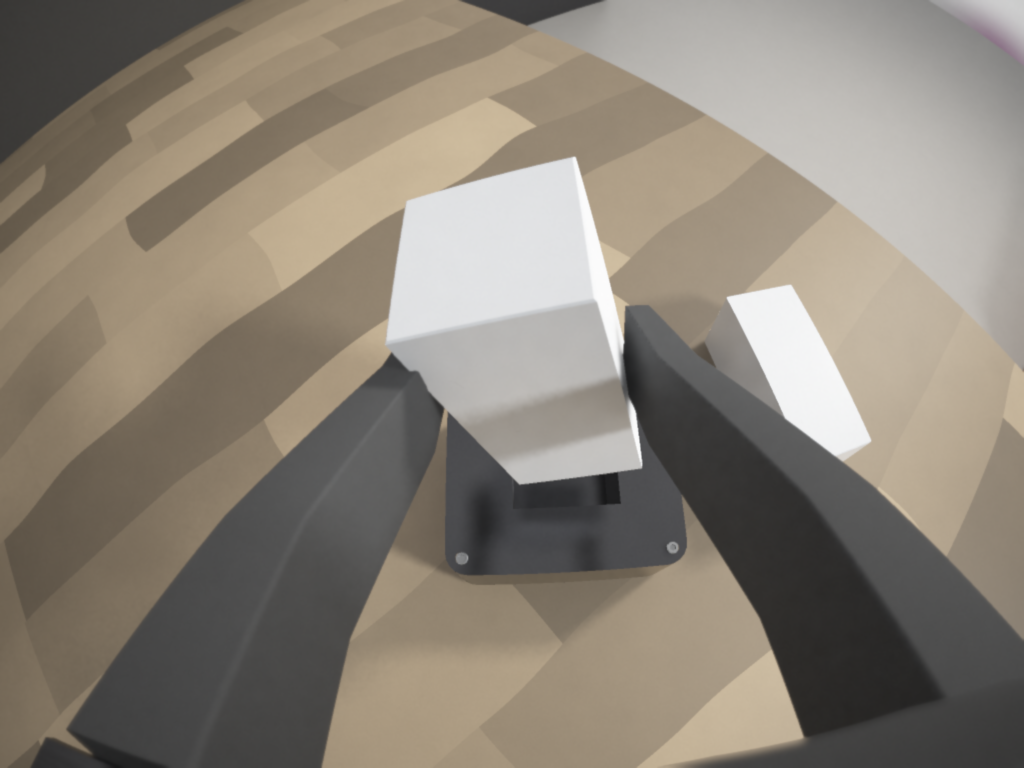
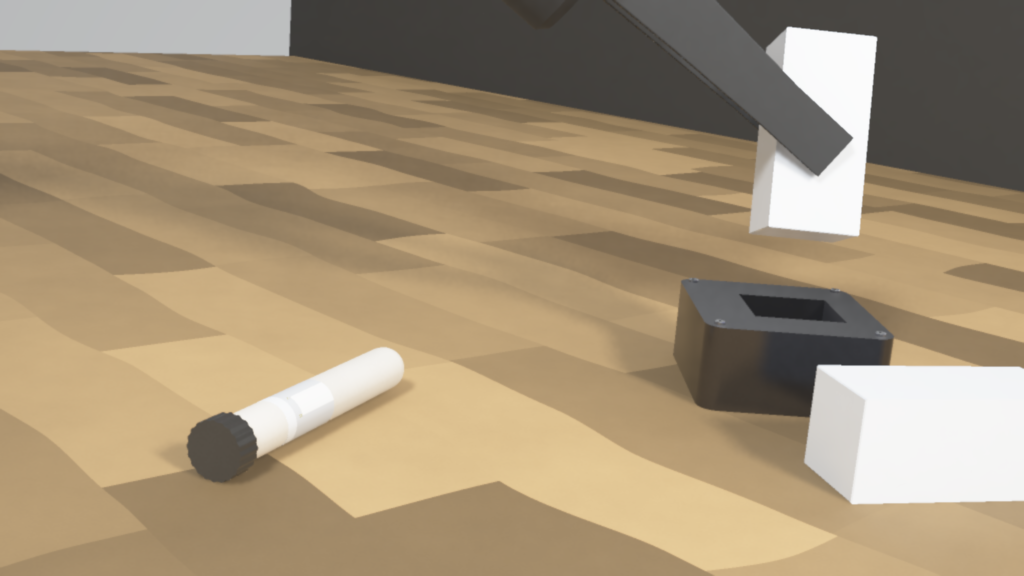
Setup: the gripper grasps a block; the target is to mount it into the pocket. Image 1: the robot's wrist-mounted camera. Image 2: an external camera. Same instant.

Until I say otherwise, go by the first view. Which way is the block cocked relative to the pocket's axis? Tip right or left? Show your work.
Tip at [575, 420]
50 mm back along its center line: [528, 324]
If it were straight, that would be at [595, 323]
The difference has a component of 65.9 px left
At about 4.86 px/mm, that's 65.9 / 4.86 = 13.6 mm
Its top leans asin(13.6 / 50) = 16° that way, so its tip points right
Answer: Right
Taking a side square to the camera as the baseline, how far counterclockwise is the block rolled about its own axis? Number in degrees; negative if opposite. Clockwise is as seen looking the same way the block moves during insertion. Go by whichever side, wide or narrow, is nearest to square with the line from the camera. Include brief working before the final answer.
Across its tip, its midline runs from [518, 429] to [635, 411]
Square to the camera, that would run from [522, 446] to [629, 393]
So it's rolled about 19° clockwise
Answer: -19
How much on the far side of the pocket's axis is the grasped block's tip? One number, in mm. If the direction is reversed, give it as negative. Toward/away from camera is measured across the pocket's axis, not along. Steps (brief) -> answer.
The first view: tip at [575, 420], pocket at [564, 455]
The second view: tip at [802, 235], pocket at [791, 308]
Let g be the gap along the axis, d the offset away from the first view's camera, and s the offset to the right in the first view
s ≈ 1.4 mm
In the first view it looks 10.6 mm out along the axis: 0.34 g + 0.94 d - 0.01 s = 10.6
In the second view it looks 28.8 mm out along the axis: 0.97 g - 0.23 s = 28.8
Solving: g = 30.0 mm, d = 0.4 mm
Answer: 0.4
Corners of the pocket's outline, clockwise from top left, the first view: [510, 409], [610, 406], [620, 503], [512, 508]
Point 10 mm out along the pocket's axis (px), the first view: [566, 445]
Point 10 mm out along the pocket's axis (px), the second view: [794, 283]
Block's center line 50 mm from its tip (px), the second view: [813, 108]
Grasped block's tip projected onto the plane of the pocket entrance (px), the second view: [792, 309]
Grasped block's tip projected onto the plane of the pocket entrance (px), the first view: [568, 455]
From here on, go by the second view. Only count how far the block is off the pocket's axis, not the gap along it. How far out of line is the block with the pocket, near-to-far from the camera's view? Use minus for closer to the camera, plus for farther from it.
-1.4 mm
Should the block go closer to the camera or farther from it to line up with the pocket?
Farther
